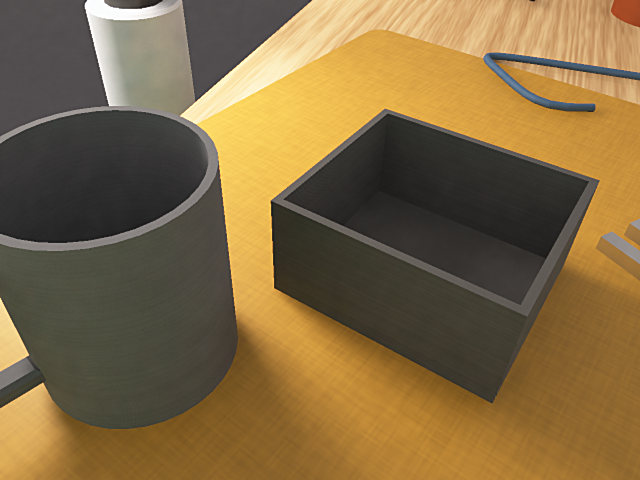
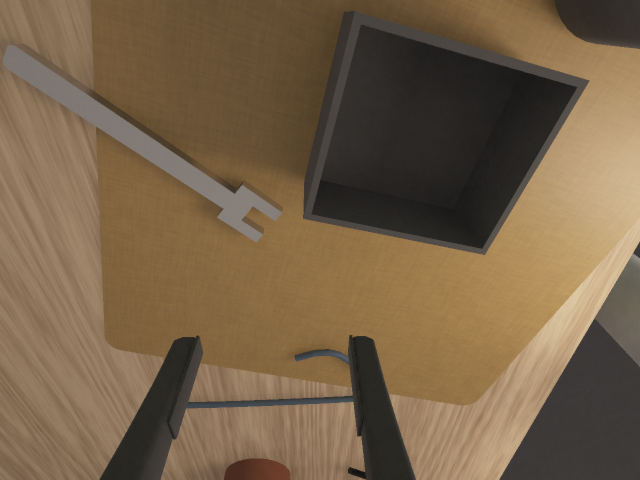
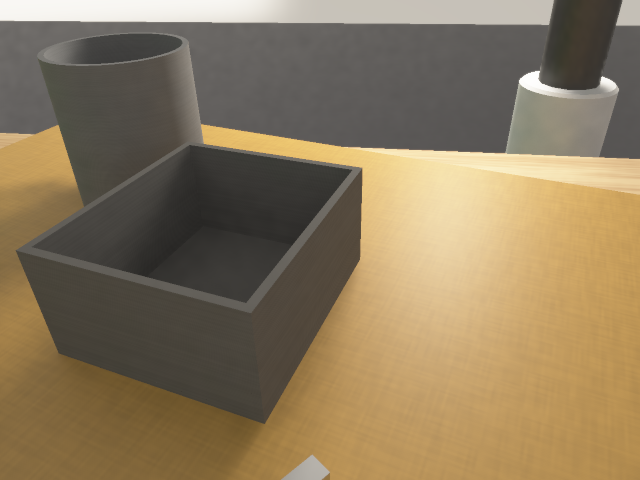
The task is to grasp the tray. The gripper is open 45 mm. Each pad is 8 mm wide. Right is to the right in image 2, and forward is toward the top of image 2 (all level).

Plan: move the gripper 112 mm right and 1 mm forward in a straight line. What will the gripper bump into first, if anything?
Nothing
